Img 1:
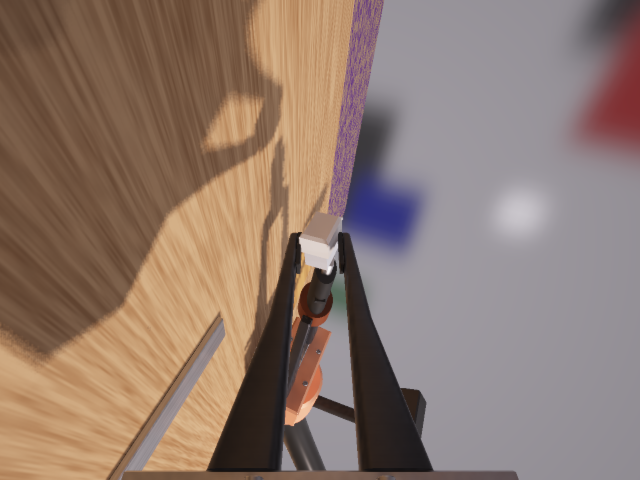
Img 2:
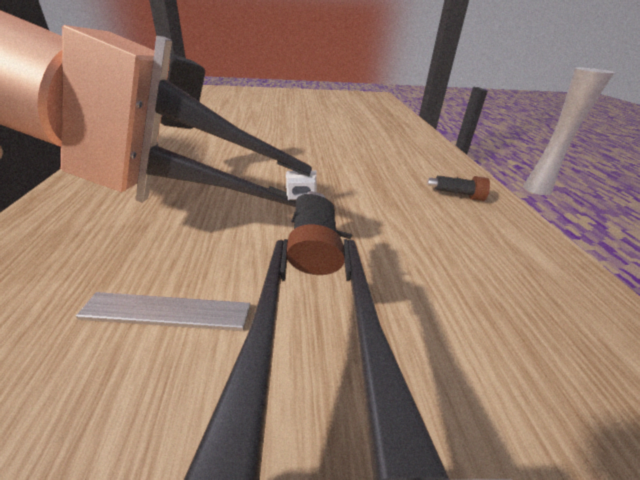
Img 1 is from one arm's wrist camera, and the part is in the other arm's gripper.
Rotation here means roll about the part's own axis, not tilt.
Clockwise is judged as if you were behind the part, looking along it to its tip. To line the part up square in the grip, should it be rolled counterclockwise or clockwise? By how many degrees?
19° counterclockwise

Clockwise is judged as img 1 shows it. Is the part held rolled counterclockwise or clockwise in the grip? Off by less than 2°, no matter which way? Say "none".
counterclockwise

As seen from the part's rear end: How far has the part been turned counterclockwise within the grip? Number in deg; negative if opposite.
-19
